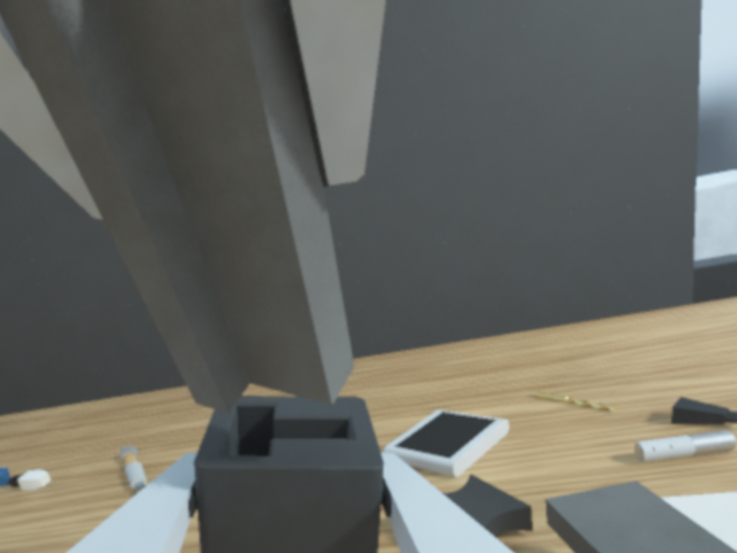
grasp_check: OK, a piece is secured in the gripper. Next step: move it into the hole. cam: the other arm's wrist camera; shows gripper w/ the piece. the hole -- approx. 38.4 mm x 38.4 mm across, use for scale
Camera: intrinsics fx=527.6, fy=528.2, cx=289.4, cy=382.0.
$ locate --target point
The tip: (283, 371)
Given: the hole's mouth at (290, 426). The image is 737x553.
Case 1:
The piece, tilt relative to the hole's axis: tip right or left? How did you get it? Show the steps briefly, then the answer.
Tip at (283, 371)
50 mm back along its center line: (232, 202)
If it were straight, that would be at (282, 175)
The difference has a component of 46.3 px left
At about 4.46 px/mm, that's 46.3 / 4.46 = 10.4 mm
Its back end leans asin(10.4 / 50) = 12° that way, so its tip points right
Answer: Right

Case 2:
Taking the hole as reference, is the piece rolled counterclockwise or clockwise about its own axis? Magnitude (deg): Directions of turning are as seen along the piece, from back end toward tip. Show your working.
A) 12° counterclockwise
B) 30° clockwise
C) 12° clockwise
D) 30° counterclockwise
Across its tip, its midline runs from (230, 359) to (343, 385)
Matched to the hole, that would run from (220, 382) to (349, 360)
So it's rolled about 30° clockwise
Answer: B

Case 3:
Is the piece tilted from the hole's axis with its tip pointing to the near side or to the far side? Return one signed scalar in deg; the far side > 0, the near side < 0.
25

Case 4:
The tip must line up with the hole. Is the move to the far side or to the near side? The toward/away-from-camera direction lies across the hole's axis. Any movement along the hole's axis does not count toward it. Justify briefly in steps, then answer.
Tip at (283, 371), hole at (290, 426)
Gap along the axis ≈ 23.9 mm
Pushed straight in, it lands at (284, 449)
Its miss has a component of 23.6 px to the near side
Scale that way ≈ 1.45 px/mm
Offset = 23.6 / 1.45 = 16.3 mm
Answer: Far side
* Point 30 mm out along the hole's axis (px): (289, 334)
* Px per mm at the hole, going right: 3.1
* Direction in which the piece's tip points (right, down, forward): [0.21, 0.69, 0.70]
